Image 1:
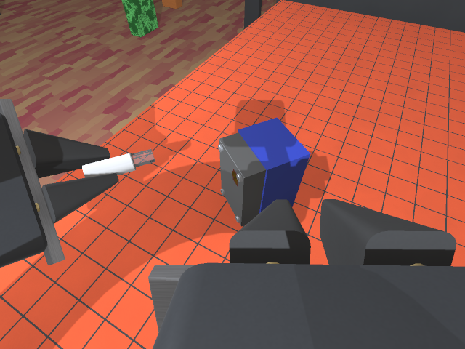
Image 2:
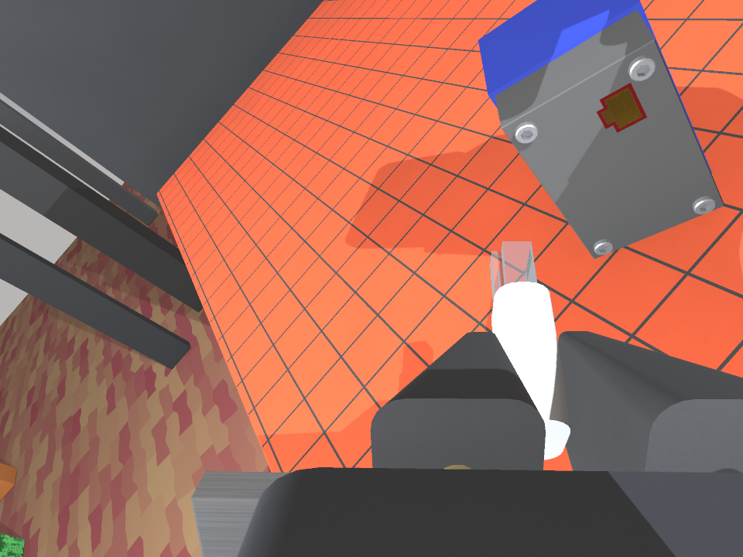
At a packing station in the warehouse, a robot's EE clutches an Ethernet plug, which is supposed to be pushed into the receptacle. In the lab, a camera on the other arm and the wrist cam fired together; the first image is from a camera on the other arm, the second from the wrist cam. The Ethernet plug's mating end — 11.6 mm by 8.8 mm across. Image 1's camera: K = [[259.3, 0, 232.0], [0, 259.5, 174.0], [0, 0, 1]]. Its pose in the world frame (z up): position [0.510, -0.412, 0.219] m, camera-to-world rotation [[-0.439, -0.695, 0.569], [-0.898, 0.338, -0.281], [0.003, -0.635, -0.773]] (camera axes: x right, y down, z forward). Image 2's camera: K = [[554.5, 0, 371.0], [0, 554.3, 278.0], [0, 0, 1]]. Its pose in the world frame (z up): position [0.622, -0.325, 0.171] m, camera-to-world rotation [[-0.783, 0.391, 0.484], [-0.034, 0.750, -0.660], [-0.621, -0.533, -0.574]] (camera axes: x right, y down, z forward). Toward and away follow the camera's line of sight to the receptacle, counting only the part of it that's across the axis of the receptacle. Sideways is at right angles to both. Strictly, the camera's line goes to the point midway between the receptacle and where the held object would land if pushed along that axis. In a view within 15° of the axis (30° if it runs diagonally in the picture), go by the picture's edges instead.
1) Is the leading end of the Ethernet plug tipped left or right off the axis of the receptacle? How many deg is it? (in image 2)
Right, 2.2°
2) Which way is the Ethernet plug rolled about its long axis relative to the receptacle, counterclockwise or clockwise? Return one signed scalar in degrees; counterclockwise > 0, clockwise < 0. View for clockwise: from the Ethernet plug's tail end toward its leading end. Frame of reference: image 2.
-33.8
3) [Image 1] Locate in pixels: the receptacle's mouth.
(235, 177)
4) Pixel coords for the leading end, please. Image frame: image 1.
(153, 156)
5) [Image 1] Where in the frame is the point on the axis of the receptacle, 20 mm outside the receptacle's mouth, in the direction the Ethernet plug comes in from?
(212, 186)
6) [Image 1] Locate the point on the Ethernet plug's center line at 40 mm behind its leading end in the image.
(97, 171)
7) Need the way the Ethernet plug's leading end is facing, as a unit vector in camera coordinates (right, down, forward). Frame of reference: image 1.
[0.92, -0.29, 0.28]
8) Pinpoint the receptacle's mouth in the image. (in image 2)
(623, 108)
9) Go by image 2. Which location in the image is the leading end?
(513, 257)
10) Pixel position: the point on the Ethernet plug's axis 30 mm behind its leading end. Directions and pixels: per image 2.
(525, 362)
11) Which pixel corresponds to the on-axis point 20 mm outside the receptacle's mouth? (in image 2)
(642, 149)
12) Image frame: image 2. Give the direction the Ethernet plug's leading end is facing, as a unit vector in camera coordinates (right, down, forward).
[0.09, -0.75, 0.66]
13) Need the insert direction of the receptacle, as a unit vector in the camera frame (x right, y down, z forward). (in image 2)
[0.04, -0.75, 0.66]
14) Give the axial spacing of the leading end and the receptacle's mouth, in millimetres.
52.9 mm
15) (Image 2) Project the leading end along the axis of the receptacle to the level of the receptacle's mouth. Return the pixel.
(491, 131)
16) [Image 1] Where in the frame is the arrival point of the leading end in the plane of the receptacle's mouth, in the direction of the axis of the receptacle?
(217, 136)
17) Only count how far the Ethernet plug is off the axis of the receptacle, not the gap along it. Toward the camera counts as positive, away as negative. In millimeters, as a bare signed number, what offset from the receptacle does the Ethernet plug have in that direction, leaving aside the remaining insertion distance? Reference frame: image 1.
-10.3
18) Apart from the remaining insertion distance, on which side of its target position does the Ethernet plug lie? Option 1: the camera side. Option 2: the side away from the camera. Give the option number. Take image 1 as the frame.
2
